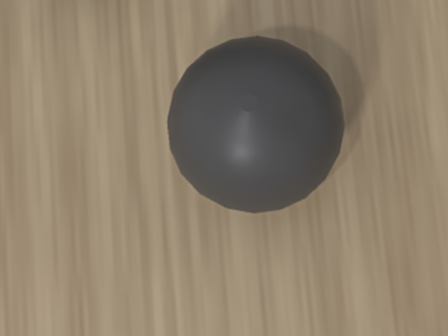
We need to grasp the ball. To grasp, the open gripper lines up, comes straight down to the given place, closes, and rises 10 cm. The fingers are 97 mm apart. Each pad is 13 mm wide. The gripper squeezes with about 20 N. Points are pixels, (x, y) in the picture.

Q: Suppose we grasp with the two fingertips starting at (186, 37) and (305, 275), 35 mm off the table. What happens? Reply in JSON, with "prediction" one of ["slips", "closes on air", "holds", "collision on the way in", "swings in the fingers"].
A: {"prediction": "holds"}
